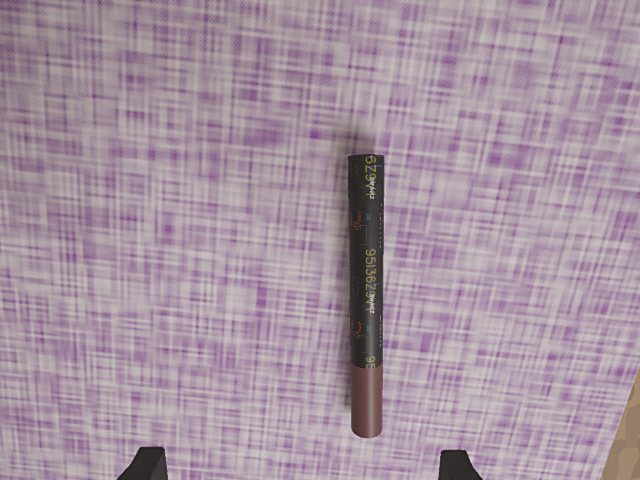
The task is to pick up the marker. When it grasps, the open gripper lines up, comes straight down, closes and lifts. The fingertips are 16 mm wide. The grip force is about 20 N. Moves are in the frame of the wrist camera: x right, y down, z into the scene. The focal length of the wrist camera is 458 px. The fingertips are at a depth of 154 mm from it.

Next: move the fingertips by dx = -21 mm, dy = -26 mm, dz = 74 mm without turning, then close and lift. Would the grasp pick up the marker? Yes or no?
No
